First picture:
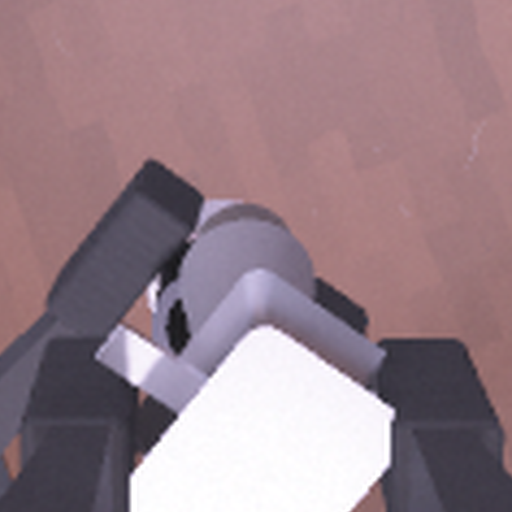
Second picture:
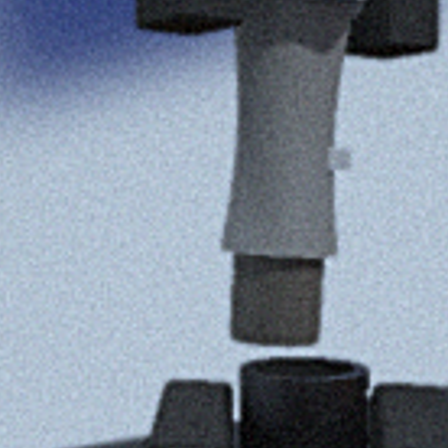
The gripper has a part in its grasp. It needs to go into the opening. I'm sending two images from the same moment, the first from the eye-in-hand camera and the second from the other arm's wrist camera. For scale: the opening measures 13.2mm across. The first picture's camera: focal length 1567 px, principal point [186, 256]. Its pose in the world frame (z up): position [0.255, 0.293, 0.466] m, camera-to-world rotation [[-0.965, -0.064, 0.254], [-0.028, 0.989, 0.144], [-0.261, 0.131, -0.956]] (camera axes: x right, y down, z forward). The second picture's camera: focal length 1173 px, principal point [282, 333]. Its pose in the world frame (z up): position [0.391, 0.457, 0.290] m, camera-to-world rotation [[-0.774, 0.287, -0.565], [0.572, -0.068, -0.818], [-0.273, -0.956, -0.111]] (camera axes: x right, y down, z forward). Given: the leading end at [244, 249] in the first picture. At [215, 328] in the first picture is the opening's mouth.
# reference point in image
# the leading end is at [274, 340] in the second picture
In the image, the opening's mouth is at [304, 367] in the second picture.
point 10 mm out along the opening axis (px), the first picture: [212, 359]
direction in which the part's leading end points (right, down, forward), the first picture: [0.01, -0.34, 0.94]
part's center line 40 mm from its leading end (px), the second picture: [290, 48]
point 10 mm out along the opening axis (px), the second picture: [305, 291]
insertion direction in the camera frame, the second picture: [-0.02, 0.99, 0.16]
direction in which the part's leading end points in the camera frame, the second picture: [-0.05, 0.99, 0.13]
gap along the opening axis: 1.5 mm
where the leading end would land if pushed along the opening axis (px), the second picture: [274, 351]
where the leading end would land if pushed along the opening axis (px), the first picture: [244, 245]

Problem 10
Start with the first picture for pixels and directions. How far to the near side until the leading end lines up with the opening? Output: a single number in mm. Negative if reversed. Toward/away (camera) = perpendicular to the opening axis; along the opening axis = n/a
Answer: -12.0

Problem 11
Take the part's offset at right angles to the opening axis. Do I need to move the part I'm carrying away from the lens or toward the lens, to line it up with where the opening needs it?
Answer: I need to move it away from the lens.
